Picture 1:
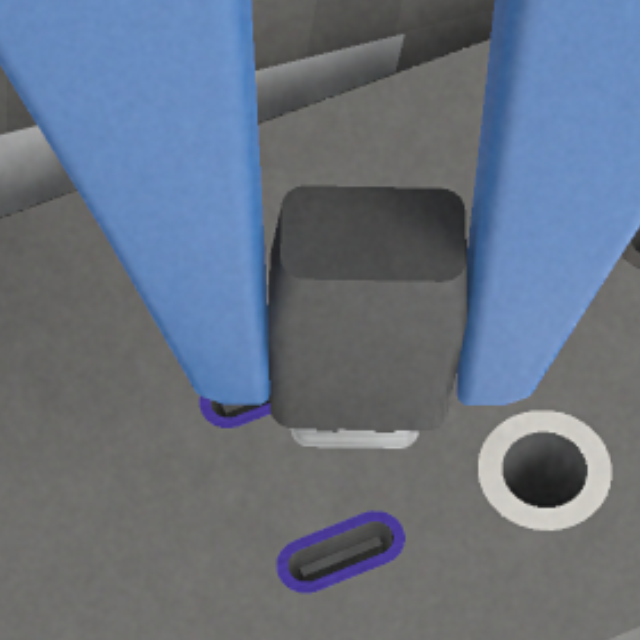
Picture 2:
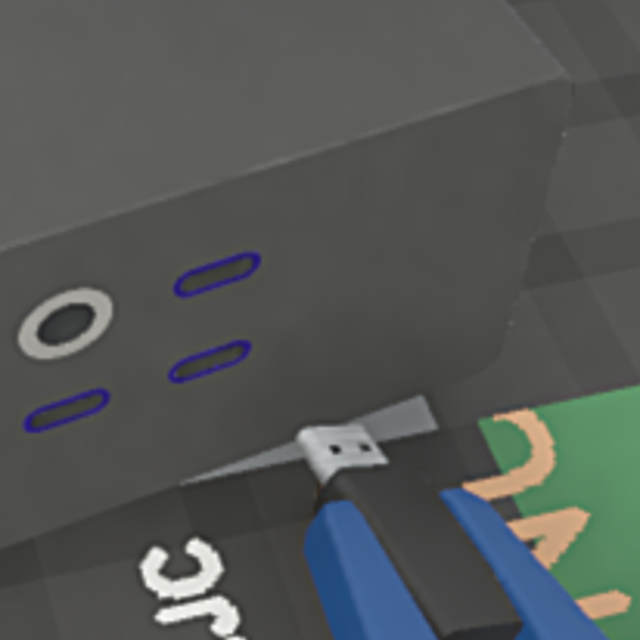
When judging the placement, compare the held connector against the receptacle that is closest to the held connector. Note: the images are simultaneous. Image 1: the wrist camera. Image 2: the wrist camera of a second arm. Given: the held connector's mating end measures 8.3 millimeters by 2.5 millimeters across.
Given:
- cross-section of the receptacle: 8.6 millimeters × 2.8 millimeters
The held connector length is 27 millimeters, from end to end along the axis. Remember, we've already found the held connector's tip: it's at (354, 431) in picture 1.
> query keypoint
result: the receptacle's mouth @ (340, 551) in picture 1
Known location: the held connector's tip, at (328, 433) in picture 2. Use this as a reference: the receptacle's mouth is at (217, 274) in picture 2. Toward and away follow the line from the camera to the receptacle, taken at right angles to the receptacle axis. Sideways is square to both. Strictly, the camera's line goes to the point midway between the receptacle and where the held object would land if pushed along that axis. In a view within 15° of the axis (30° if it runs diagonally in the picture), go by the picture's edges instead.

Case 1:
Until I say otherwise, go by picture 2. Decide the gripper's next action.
Tilt the held connector's back end 3 deg to the left and 5 deg away from the viewer, pivoting on its tip. Twist it 24 deg anticlockwise, as seen from its back end. Move the held connector 1 mm to the left and 2 mm away from the viewer. Then push it straight in.
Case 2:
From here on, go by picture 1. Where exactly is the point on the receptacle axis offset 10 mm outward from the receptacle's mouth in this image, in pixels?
(341, 494)
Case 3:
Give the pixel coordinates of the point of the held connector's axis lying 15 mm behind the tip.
(364, 330)
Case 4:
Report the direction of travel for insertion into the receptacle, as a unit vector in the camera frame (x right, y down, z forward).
[0.01, 0.36, 0.93]
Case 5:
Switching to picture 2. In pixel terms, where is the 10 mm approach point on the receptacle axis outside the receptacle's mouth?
(258, 343)
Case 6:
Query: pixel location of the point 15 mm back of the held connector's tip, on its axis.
(407, 548)
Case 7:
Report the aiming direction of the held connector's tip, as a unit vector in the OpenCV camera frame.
[-0.42, -0.60, 0.67]
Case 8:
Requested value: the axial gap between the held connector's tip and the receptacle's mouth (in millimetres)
24 mm
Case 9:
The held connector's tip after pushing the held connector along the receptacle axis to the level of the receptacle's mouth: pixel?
(221, 257)
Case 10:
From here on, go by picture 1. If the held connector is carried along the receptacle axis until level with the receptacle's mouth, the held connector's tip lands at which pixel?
(351, 582)
